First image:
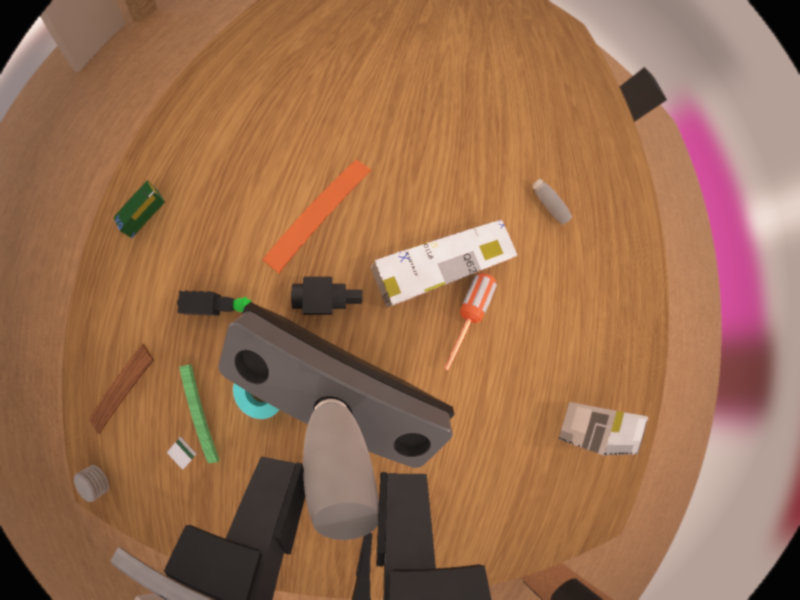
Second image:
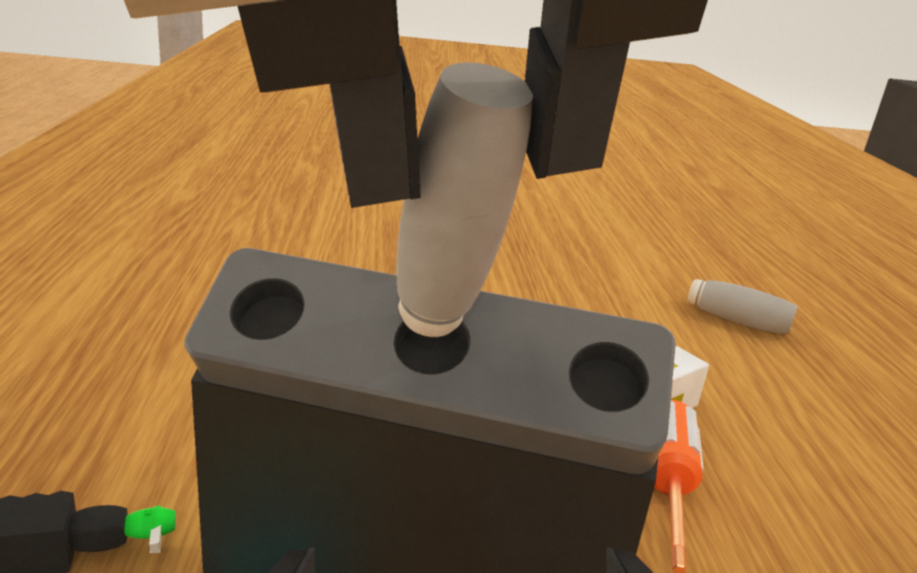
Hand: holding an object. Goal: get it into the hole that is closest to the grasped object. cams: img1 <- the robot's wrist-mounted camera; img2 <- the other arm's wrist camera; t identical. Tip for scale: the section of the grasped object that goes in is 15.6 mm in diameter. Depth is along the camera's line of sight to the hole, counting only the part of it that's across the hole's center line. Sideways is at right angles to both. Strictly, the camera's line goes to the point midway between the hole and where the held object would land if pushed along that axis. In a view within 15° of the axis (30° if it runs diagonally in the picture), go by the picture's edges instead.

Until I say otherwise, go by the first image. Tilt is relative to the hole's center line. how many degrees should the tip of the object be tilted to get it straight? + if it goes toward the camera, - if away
+14.7°

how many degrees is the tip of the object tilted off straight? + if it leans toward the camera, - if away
-14.7°

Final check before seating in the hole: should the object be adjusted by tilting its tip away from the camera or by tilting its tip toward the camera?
It should be adjusted by tilting its tip 14.7° toward the camera.

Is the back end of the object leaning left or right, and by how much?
Right, 11.8°

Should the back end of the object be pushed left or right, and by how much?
Left, 11.8°

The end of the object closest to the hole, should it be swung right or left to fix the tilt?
It should be swung right.

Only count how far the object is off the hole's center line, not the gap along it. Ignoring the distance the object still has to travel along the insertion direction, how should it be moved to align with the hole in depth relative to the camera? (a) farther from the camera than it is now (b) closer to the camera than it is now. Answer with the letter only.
a

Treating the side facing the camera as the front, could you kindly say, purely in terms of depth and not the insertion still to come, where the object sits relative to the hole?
In front of it
